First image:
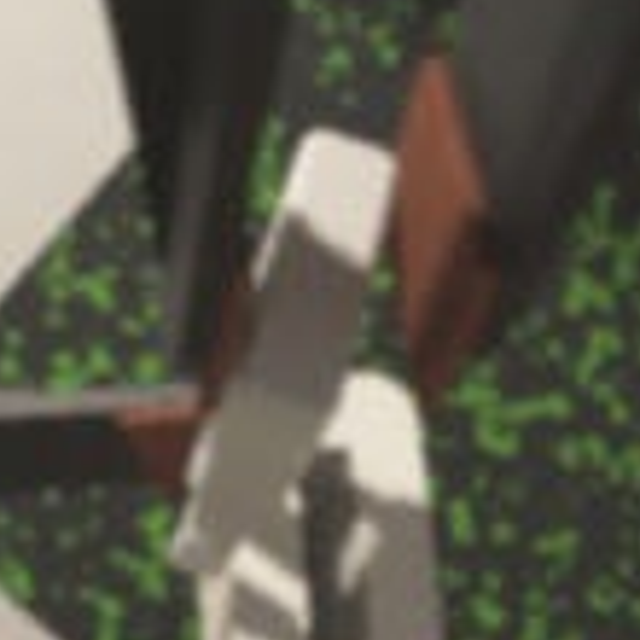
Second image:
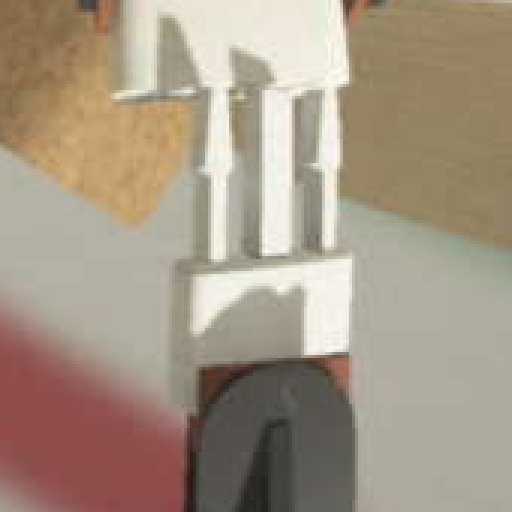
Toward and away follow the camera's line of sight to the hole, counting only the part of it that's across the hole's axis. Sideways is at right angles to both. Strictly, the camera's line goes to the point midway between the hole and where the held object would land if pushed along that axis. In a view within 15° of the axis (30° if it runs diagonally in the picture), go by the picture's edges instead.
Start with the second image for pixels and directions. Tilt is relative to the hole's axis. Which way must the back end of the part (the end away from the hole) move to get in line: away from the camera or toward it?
Toward it
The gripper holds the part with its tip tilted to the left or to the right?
The tip is tilted to the right.
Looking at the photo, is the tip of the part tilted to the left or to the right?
To the right.
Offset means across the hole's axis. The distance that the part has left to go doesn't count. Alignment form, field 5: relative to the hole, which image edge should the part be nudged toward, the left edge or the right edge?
Left edge
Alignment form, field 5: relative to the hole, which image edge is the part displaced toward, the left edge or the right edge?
Right edge
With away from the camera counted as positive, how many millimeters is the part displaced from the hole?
-10.4 mm
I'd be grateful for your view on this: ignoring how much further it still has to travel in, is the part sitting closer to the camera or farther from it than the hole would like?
closer
